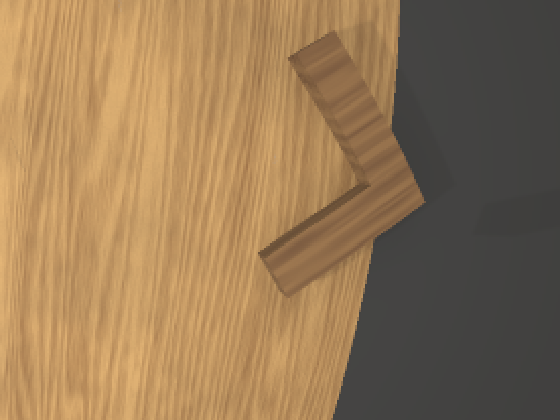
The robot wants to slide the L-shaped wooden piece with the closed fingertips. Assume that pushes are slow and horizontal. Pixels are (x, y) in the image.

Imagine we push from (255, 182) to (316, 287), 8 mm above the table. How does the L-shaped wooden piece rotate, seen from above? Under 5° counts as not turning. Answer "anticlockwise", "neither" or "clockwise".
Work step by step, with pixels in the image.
In the image, it goes mostly down.
The center of mass is at (347, 173).
The push's line passes left of the center of mass.
Pushing down, left of the center of mass, turns it counterclockwise.
Answer: anticlockwise
